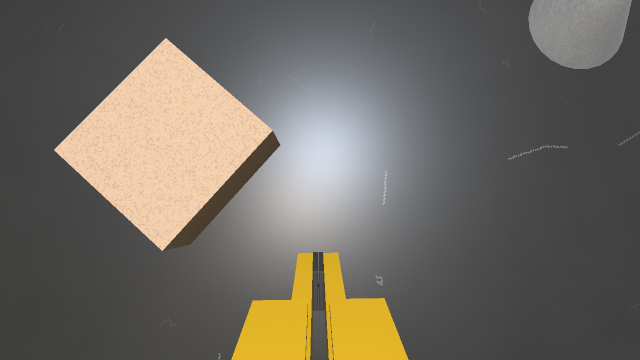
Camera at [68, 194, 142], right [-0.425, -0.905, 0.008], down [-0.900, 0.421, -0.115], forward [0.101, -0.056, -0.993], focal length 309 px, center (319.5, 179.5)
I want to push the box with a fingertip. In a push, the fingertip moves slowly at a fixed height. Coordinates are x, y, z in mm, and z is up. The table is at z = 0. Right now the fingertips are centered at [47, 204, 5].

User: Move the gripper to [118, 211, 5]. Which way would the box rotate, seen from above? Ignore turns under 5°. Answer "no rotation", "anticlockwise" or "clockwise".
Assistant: anticlockwise

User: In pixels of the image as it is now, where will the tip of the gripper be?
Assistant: [236, 130]

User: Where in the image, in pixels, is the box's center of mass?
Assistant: [178, 147]

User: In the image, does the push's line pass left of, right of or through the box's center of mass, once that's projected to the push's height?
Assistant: Right of it
